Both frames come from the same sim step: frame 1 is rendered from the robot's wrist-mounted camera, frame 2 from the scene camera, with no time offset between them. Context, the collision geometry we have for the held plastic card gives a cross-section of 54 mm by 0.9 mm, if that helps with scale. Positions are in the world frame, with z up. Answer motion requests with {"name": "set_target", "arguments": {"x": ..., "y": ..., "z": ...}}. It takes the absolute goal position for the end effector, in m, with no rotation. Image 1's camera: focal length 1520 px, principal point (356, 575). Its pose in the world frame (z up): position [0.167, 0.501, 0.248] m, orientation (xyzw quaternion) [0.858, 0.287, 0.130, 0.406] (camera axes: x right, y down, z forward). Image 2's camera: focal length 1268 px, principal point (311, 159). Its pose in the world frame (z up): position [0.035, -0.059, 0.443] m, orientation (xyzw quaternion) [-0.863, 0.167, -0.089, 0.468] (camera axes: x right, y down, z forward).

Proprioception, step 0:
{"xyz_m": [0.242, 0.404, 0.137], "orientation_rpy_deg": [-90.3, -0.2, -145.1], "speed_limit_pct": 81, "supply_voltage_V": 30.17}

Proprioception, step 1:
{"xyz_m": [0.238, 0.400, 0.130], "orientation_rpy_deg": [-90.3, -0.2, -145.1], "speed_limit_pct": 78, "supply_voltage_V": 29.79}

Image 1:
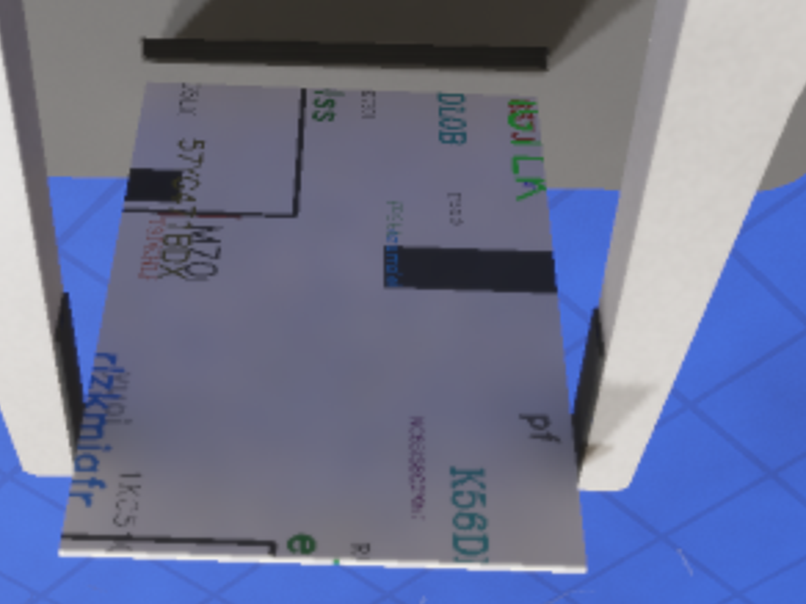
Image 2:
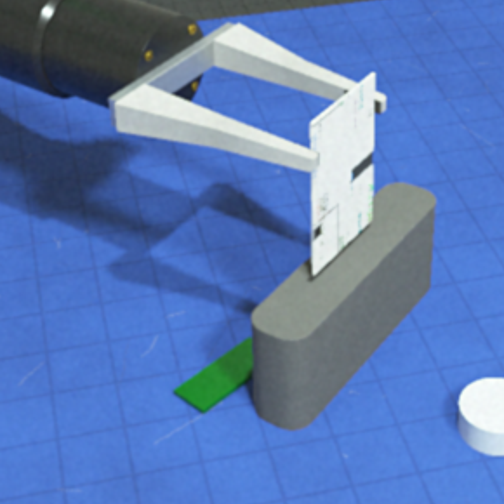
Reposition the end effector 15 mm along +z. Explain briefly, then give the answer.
Now at [0.238, 0.400, 0.130]
Move by [0.000, 0.000, 0.015]
x: 0.238 + 0.000 = 0.238
y: 0.400 + 0.000 = 0.400
z: 0.130 + 0.015 = 0.145
=> {"name": "set_target", "arguments": {"x": 0.238, "y": 0.400, "z": 0.145}}

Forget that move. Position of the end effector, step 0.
[0.242, 0.404, 0.137]
